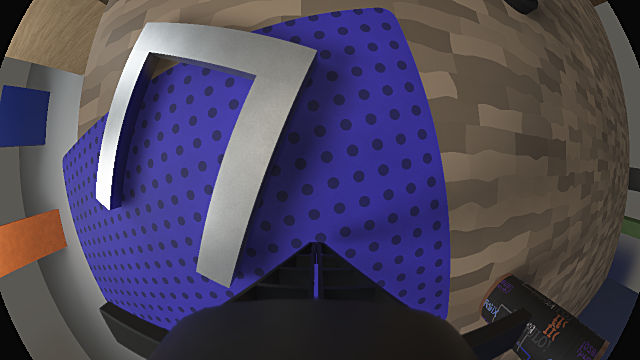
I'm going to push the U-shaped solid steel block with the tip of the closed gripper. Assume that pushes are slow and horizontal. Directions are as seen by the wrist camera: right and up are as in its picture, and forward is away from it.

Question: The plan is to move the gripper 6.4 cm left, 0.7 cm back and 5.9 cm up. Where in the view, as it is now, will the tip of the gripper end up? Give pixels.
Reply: [205, 144]

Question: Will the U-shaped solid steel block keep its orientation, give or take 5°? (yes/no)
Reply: yes

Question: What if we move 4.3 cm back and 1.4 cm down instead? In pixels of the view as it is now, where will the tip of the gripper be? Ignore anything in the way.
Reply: [315, 310]

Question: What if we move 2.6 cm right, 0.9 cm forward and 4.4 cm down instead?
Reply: [355, 302]
